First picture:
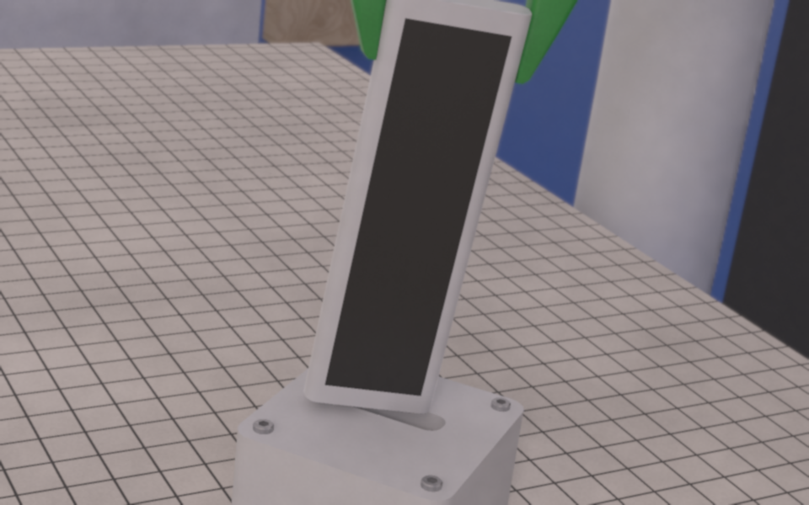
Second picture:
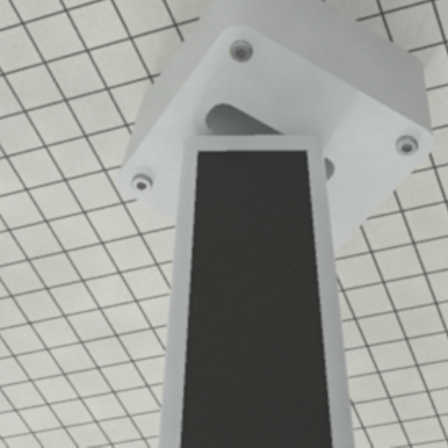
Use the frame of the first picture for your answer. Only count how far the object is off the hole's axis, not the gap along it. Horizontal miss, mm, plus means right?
-3.9 mm

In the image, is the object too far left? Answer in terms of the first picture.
Yes

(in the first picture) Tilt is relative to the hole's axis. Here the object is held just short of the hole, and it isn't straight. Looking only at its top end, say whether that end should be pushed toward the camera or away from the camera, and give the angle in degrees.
Away from the camera, 2°

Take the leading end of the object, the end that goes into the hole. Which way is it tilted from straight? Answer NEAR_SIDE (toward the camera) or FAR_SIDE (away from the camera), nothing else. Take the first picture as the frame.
FAR_SIDE

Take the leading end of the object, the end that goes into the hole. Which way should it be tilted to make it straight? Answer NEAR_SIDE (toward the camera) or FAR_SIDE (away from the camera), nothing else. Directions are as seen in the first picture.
NEAR_SIDE

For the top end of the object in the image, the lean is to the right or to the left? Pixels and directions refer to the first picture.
right

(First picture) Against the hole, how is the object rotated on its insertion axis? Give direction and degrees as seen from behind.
Anticlockwise 32°
